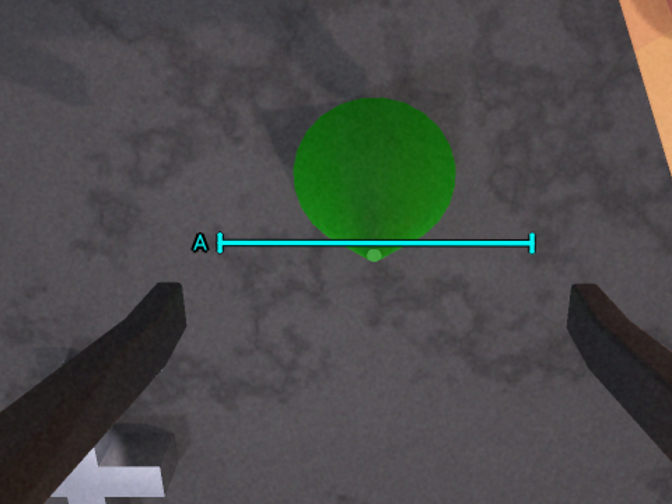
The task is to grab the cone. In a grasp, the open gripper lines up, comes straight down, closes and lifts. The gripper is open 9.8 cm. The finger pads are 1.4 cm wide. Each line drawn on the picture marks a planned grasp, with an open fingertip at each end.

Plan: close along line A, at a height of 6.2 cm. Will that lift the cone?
Yes
